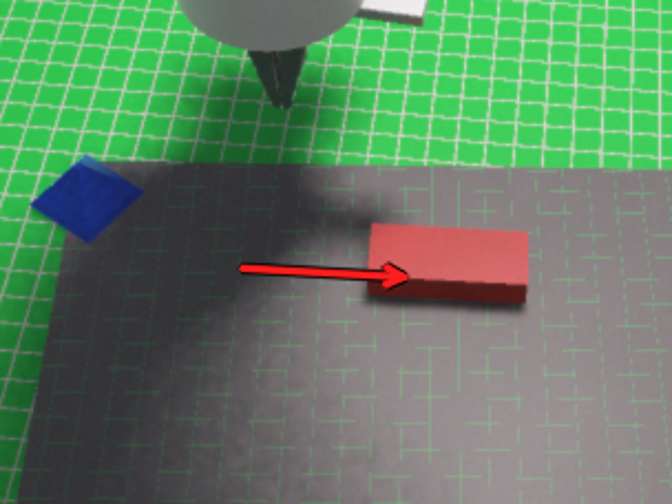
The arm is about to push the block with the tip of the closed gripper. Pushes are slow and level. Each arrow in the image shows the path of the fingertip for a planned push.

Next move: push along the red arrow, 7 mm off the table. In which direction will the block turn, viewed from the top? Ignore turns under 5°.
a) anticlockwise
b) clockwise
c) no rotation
a

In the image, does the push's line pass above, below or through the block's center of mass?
Below it

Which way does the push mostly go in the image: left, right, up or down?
right
